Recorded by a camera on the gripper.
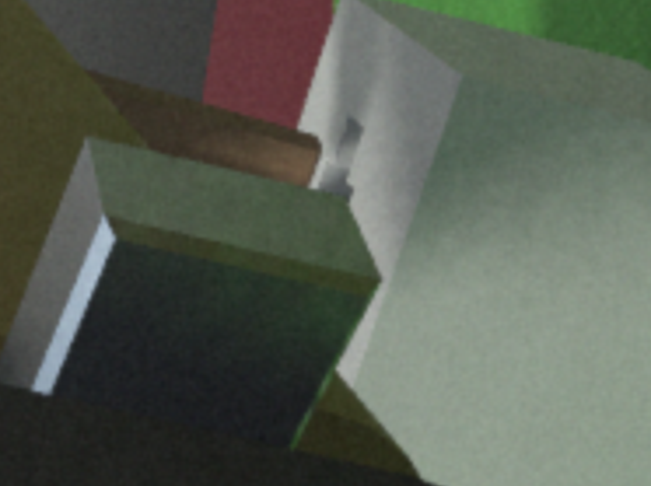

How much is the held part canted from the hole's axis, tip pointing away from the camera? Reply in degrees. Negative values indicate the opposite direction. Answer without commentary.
-13
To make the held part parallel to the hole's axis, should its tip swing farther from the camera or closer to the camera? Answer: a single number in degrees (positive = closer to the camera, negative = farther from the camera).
-13
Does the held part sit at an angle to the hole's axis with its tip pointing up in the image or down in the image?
Down
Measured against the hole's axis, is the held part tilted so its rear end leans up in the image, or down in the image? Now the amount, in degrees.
Up, 3°
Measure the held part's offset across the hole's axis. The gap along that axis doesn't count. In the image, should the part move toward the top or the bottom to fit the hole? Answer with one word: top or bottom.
top
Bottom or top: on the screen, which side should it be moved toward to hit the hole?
top
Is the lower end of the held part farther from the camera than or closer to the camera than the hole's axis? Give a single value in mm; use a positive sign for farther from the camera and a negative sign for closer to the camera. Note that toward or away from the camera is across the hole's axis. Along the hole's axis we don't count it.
-2.6
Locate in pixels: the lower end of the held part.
(310,178)
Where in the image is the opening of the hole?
(342,163)
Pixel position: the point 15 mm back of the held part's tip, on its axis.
(153,132)
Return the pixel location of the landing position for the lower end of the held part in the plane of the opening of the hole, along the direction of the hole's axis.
(347,187)
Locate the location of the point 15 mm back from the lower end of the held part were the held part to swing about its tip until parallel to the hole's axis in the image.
(157,140)
